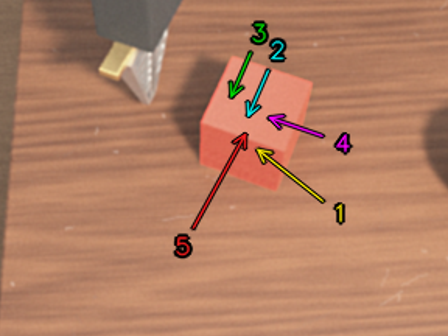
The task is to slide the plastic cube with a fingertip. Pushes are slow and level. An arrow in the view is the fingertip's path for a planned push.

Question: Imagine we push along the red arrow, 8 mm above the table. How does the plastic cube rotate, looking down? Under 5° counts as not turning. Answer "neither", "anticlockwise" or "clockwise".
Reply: clockwise
